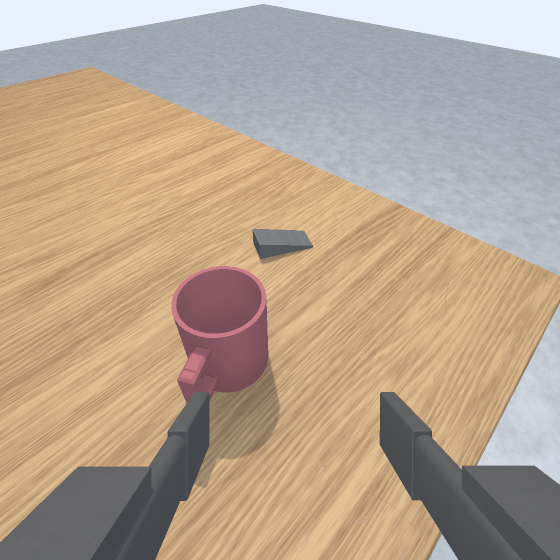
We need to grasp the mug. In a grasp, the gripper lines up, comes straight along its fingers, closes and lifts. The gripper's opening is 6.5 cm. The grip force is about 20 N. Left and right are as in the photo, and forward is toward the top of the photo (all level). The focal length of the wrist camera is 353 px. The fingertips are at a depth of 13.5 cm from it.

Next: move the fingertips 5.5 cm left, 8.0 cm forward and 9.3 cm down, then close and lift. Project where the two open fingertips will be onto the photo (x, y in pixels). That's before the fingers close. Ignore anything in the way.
[167, 361] and [256, 361]

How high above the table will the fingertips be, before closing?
5.2 cm

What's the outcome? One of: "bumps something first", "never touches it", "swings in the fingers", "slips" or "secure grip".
secure grip

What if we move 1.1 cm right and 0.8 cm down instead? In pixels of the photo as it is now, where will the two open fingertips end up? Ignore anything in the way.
[240, 426] and [403, 426]

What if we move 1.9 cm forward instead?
[215, 373] and [370, 373]

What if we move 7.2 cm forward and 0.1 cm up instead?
[228, 281] and [352, 281]

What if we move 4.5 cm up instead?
[188, 356] and [411, 356]
